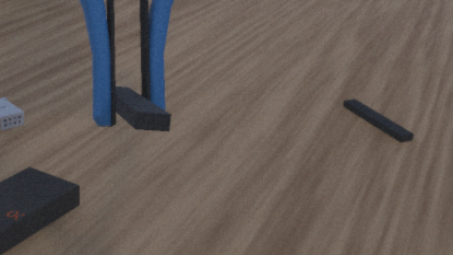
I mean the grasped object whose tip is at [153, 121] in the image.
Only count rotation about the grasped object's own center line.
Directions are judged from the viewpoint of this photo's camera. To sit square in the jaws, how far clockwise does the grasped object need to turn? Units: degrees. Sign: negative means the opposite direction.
-4
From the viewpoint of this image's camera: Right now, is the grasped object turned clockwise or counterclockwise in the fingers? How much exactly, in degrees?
clockwise, 4 deg
